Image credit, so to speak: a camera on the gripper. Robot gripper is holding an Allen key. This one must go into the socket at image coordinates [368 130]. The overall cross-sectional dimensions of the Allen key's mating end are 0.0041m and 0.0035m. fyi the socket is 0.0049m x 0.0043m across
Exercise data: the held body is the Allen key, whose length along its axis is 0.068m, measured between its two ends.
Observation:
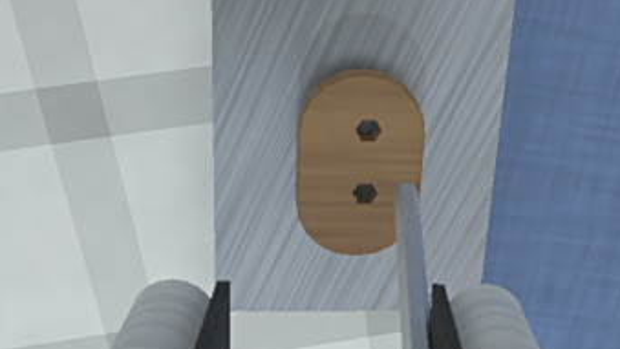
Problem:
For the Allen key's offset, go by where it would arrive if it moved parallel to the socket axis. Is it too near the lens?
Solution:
No

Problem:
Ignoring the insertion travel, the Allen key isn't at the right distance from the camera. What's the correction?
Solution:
Bring it closer to the camera.

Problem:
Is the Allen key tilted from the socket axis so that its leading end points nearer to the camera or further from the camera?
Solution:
further

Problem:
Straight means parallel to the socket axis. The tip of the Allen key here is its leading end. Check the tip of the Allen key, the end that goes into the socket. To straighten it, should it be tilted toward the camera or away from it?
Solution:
Toward the camera

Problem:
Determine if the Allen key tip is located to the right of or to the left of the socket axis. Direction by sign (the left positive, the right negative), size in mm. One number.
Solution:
-3.3

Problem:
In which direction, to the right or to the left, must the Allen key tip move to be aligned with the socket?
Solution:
left

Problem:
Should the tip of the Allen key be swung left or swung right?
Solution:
It should be swung left.

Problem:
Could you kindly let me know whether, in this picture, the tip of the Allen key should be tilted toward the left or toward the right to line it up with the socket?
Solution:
The tip should be tilted toward the left.

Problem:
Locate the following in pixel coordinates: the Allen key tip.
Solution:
(405, 191)

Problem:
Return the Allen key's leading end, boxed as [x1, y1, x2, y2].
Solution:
[394, 182, 417, 201]

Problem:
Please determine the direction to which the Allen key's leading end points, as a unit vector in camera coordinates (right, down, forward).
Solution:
[-0.06, -0.42, 0.90]

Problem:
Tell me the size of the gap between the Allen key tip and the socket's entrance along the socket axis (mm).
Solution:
16.5

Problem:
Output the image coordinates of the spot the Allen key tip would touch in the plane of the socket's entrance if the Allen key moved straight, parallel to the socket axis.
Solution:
(394, 154)

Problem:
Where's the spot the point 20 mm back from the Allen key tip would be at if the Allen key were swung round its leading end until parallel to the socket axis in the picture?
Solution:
(422, 246)

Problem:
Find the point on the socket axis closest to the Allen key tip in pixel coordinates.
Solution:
(377, 165)
